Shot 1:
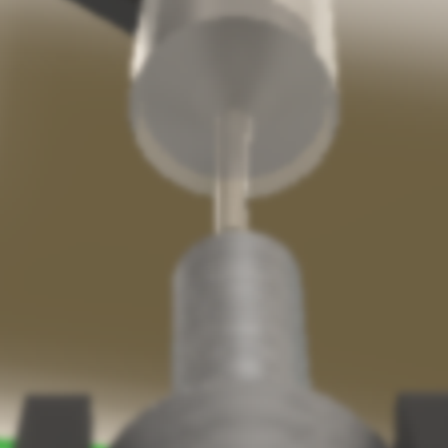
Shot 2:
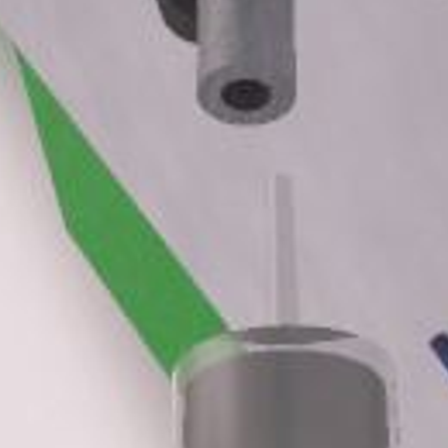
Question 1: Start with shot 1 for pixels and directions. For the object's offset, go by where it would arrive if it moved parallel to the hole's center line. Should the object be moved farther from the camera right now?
No

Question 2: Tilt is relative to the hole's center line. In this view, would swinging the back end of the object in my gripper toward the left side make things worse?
No

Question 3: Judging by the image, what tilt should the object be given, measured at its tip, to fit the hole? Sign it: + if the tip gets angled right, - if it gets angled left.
2°

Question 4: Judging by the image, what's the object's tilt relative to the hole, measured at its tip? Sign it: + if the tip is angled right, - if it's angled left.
-2°
